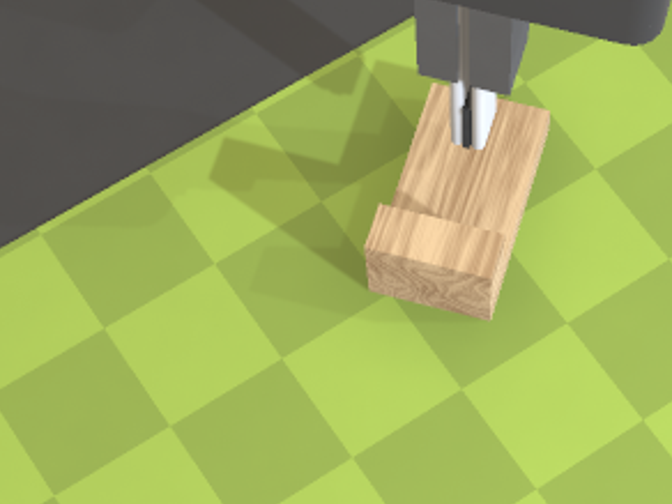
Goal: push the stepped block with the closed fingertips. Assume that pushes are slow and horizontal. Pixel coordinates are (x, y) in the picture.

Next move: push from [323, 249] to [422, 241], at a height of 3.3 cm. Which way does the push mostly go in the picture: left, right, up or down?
right

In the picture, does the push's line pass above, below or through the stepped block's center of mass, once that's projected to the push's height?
Below it

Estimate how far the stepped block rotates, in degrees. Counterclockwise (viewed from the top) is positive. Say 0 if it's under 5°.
21
